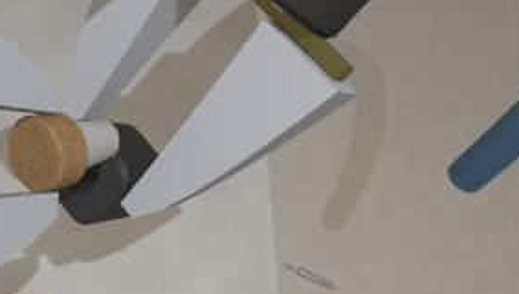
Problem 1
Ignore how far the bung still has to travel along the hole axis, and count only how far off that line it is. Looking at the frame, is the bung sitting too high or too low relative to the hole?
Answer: Too high
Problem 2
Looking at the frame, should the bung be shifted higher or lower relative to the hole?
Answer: Lower
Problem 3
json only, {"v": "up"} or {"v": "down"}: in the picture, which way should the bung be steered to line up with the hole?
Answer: {"v": "down"}
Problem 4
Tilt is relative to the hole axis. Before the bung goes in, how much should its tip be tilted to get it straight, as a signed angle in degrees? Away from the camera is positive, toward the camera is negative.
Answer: +8.1°
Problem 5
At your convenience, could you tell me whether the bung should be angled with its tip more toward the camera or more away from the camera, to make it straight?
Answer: Away
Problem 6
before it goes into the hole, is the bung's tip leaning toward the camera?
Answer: yes
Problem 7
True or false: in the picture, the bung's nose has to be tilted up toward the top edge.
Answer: False
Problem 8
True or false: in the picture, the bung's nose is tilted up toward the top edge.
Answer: True
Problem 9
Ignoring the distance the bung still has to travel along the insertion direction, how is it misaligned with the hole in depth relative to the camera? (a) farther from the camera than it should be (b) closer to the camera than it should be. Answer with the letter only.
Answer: b
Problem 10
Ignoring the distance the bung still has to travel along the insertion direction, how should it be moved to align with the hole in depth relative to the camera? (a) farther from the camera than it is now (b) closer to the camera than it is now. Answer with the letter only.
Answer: a
